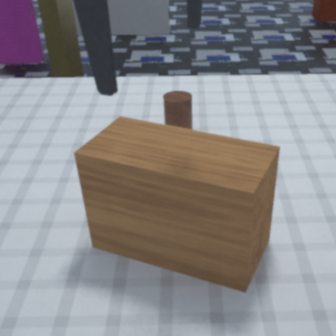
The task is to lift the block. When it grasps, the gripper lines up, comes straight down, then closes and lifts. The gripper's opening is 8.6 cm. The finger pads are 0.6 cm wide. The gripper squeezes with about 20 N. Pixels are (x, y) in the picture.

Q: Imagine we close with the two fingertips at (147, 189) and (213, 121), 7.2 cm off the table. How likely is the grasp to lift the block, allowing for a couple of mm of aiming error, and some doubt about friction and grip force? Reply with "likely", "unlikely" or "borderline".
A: borderline
